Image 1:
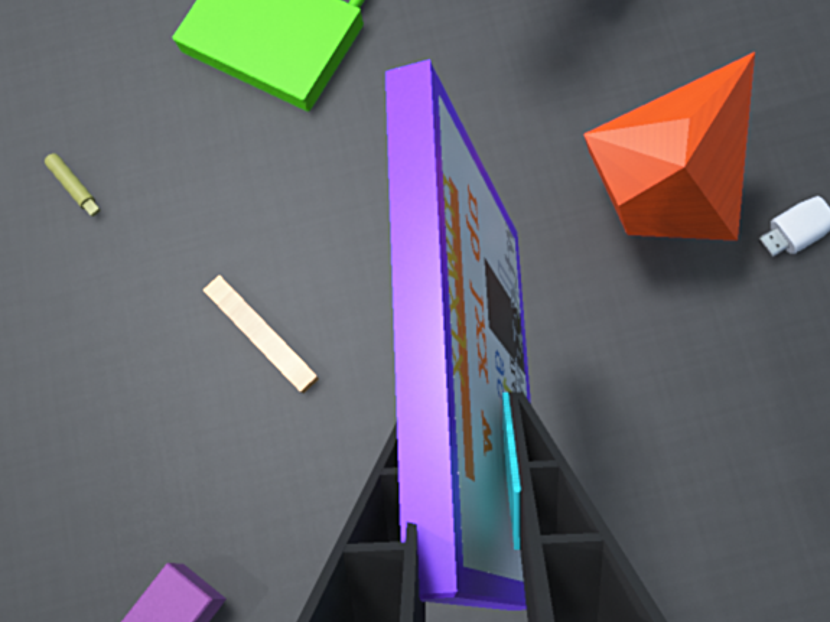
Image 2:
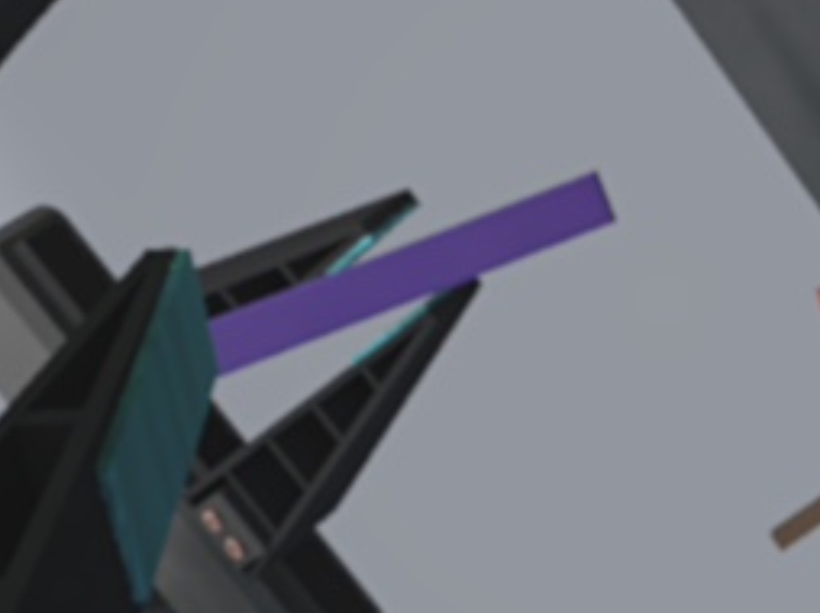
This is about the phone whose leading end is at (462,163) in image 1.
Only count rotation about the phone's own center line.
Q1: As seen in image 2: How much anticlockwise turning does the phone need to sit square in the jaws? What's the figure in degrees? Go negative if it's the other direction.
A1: 16
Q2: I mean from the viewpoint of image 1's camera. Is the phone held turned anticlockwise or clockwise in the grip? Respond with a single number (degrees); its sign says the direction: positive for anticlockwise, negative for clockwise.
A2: 16
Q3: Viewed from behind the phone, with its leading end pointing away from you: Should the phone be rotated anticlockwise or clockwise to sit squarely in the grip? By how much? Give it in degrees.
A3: clockwise, 16 deg
